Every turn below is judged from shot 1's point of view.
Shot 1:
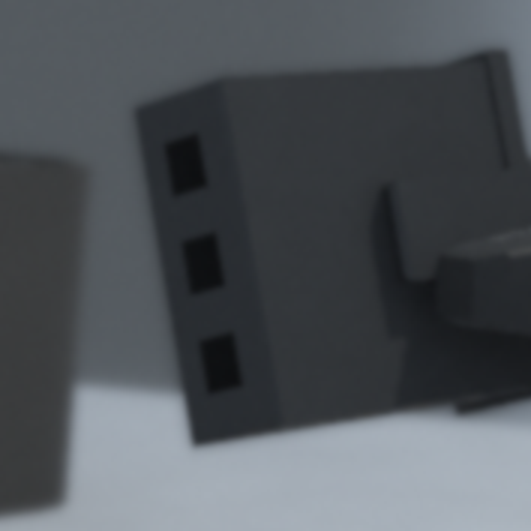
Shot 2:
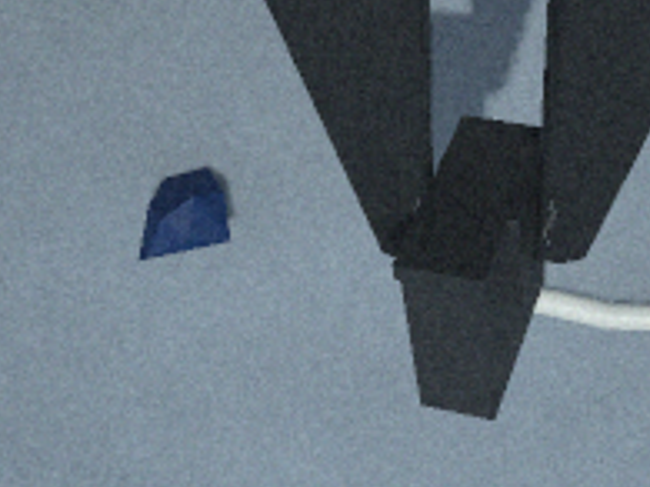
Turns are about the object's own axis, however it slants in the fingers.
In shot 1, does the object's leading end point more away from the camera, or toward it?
toward

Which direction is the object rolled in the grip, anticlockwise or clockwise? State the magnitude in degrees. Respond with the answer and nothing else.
16° anticlockwise
